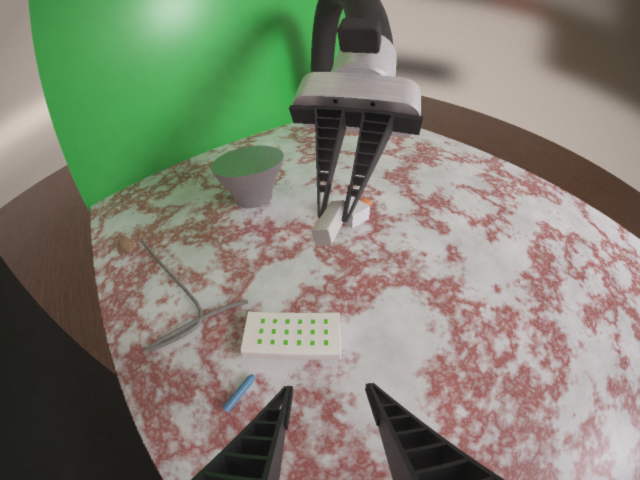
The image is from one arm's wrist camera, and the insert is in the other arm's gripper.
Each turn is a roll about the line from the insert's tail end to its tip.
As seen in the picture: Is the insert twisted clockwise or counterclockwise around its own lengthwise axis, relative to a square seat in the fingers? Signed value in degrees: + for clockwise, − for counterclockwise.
-14.9
